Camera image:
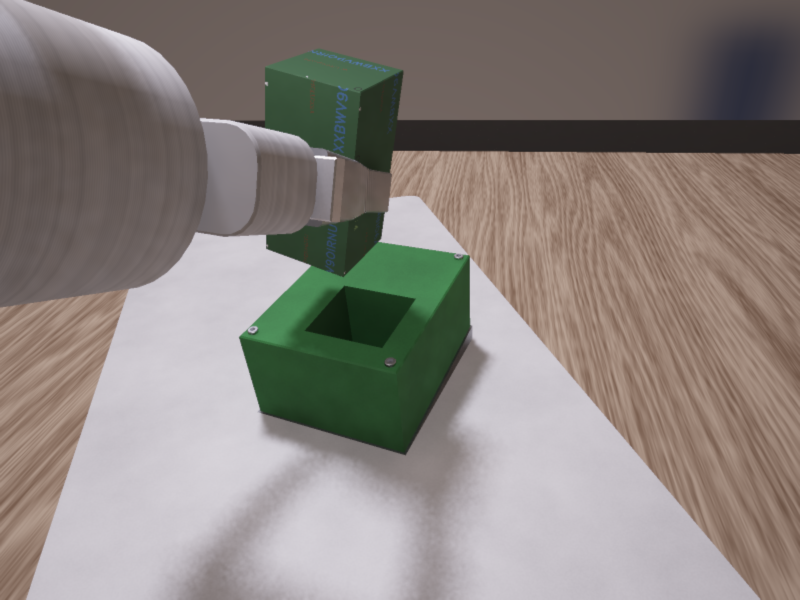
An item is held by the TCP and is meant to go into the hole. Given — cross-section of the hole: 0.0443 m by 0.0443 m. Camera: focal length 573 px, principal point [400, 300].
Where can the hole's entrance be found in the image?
[361, 314]

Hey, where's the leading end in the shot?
[325, 244]

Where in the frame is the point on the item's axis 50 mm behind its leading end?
[332, 152]

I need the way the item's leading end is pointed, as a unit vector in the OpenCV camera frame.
[-0.13, 0.80, 0.59]

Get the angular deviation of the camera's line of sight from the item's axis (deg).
58°

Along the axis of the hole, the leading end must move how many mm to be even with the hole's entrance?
35.8 mm

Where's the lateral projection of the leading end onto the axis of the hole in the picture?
[353, 256]

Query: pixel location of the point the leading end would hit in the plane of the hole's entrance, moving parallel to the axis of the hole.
[335, 301]

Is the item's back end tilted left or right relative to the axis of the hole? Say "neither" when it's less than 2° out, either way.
right

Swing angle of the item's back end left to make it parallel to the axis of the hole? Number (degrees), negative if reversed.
11

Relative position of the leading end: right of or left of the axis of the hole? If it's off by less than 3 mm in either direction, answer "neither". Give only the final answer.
left

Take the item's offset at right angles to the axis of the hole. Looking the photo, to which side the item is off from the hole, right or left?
Left

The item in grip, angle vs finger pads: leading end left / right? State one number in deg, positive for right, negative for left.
-12

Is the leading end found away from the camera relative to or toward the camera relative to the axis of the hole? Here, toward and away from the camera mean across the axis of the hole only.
away

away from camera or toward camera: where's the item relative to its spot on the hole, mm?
away from camera, 16.1 mm

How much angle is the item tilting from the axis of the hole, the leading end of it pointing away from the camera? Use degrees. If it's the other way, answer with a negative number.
4

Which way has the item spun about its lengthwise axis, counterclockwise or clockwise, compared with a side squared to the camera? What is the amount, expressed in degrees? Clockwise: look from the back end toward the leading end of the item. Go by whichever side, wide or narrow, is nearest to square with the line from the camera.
clockwise, 27°
